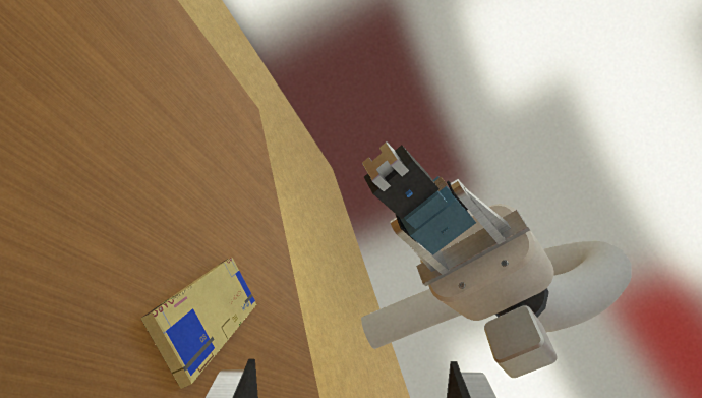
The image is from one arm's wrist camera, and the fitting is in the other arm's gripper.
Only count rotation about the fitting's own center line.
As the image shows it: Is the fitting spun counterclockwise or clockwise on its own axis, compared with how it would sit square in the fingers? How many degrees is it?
Counterclockwise, 8.6°

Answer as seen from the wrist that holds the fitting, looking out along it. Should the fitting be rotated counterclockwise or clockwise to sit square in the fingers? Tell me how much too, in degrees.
Counterclockwise, 8.6°
